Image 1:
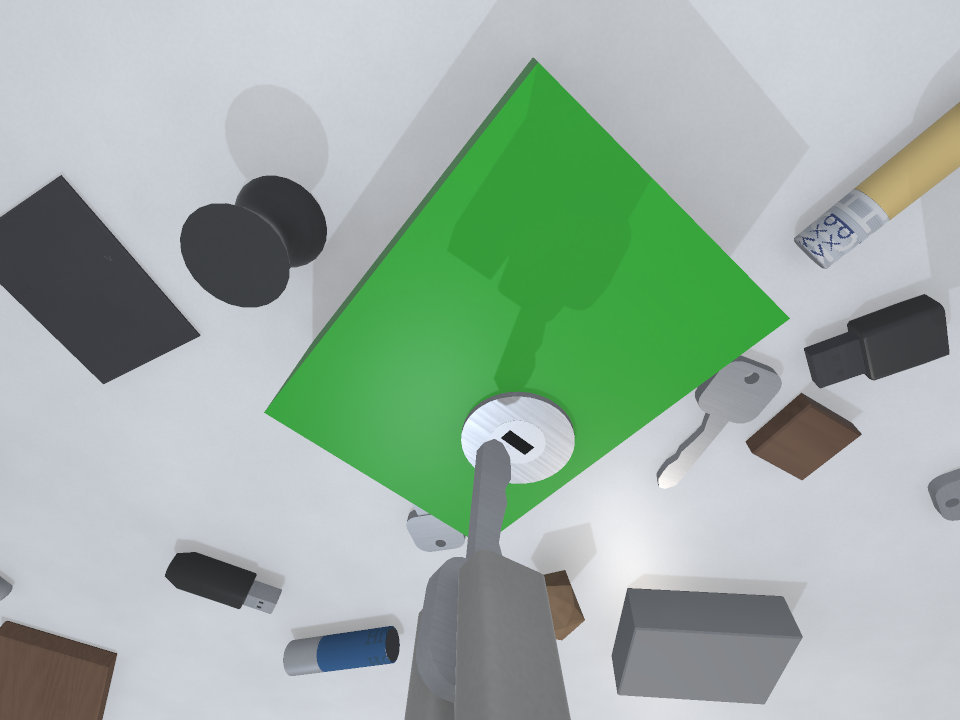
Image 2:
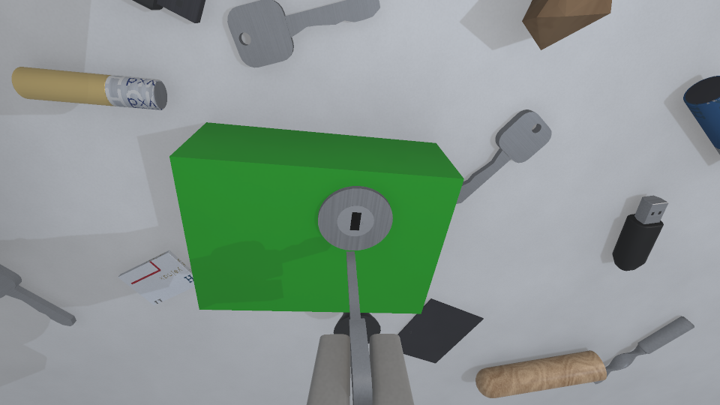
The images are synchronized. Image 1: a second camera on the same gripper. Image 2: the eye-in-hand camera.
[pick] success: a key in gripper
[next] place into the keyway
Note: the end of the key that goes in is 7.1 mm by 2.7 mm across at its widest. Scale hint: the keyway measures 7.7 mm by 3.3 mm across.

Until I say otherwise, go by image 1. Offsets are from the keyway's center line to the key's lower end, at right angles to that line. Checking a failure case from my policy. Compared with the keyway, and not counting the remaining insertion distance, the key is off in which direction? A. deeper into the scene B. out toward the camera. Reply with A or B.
B
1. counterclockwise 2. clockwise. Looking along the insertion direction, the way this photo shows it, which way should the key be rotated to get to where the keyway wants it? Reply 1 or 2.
2
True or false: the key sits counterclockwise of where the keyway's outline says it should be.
True.
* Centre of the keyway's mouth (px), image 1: (517, 442)
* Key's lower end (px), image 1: (494, 444)
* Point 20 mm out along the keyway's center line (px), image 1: (517, 507)
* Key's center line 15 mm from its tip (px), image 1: (492, 497)
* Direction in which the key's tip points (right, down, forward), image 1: [0.06, -0.52, 0.85]
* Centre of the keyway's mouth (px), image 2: (355, 221)
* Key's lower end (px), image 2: (350, 253)
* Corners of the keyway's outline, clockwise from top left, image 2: (352, 212), (361, 212), (359, 230), (349, 230)
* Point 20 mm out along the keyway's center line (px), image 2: (360, 259)
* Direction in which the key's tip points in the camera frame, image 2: [-0.08, -0.52, 0.85]
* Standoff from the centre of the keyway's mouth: 8.3 mm
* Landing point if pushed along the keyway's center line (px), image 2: (349, 239)
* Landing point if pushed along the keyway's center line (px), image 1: (496, 420)
